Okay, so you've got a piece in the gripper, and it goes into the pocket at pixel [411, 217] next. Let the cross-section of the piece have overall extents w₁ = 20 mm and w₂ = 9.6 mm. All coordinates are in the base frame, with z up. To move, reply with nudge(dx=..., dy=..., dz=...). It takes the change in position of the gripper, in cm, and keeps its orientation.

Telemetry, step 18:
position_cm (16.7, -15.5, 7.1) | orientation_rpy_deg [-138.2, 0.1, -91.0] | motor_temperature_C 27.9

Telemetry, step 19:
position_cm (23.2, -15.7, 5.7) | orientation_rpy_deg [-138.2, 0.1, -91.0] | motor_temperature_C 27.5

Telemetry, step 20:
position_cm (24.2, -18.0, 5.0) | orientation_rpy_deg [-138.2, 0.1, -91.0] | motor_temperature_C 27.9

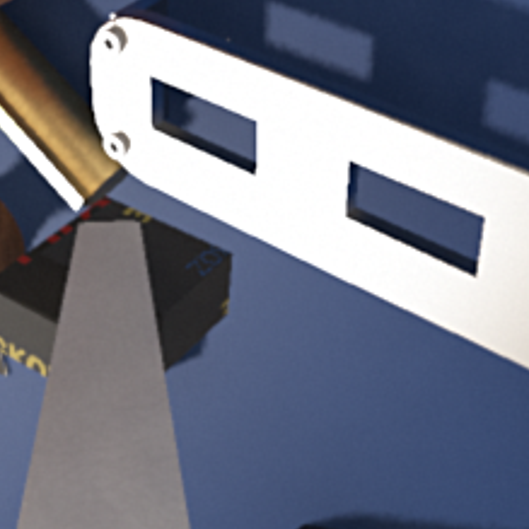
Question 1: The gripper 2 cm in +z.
nudge(dx=0.0, dy=0.0, dz=2.0)

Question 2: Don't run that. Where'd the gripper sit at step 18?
(16.7, -15.5, 7.1)

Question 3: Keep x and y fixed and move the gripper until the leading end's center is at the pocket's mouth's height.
nudge(dx=0.0, dy=0.0, dz=-2.6)
